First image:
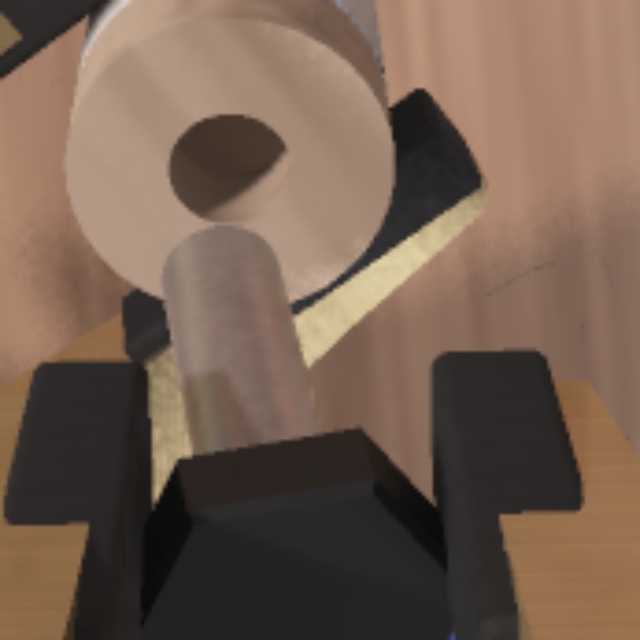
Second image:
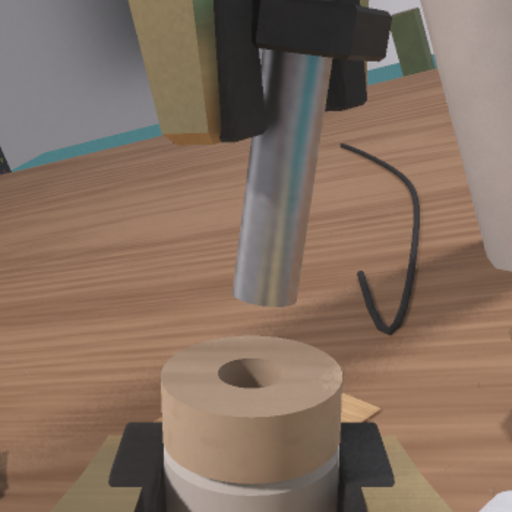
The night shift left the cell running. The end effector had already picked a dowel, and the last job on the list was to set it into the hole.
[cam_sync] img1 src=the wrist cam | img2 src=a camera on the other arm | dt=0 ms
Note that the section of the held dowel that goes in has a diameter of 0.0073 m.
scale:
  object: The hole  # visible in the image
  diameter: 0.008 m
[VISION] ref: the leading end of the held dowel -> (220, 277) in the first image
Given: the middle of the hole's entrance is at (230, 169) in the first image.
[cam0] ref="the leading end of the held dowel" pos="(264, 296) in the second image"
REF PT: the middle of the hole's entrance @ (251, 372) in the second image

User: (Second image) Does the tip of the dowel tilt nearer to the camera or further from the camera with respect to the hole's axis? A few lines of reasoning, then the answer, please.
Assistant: If it were straight, the dowel would be seen about 68° from end-on
It's seen about 73° from end-on
Its tail end leans 73 - 68 = 5° further from the camera, so its tip points nearer to the camera
=> Nearer
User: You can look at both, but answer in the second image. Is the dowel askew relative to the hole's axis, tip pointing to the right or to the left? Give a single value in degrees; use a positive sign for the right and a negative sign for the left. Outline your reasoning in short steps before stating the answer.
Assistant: Tip at (264, 296)
30 mm back along its center line: (302, 17)
If it were straight, that would be at (265, 16)
The difference has a component of 37.3 px to the right
At about 9.92 px/mm, that's 37.3 / 9.92 = 3.8 mm
Its tail end leans asin(3.8 / 30) = 7° that way, so its tip points to the left
=> -7
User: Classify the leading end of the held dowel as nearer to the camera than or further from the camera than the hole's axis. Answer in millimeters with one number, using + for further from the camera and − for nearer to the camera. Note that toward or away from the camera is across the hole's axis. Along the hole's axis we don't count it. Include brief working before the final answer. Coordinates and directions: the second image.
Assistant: The second image: tip at (264, 296), hole at (251, 372)
The first image: tip at (220, 277), hole at (230, 169)
Let g be the gap along the axis, d the offset away from the second image's camera, and s the offset to the right in the second image
s ≈ 1.4 mm
In the second image it looks 8.5 mm out along the axis: 0.9 g + 0.44 d = 8.5
In the first image it looks -0.4 mm across the axis (right is positive): 0.79 d + 0.61 s = -0.4
Solving: g = 10.2 mm, d = -1.6 mm
=> -1.6
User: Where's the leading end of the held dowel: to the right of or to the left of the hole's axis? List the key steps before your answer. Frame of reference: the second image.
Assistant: Tip at (264, 296), hole at (251, 372)
Gap along the axis ≈ 10.3 mm
Pushed straight in, it lands at (263, 379)
Its miss has a component of 12.4 px to the right
Scale that way ≈ 8.59 px/mm
Offset = 12.4 / 8.59 = 1.4 mm
=> Right
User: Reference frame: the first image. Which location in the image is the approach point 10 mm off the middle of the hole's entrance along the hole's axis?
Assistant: (228, 244)
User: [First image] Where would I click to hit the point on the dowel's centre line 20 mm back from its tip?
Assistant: (265, 479)
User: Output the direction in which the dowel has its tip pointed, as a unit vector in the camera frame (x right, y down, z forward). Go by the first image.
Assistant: [-0.14, -0.46, 0.88]
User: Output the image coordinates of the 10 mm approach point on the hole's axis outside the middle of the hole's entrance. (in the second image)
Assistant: (251, 293)
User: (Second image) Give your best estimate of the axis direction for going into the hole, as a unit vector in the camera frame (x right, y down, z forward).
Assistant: [0.00, 0.93, 0.36]
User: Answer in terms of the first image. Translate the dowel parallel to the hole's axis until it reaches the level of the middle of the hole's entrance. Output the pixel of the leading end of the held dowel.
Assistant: (222, 199)
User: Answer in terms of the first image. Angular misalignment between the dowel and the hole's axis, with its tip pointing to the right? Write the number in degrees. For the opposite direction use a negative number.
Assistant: -8
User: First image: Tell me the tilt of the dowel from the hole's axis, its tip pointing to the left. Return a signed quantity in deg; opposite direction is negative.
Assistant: 8
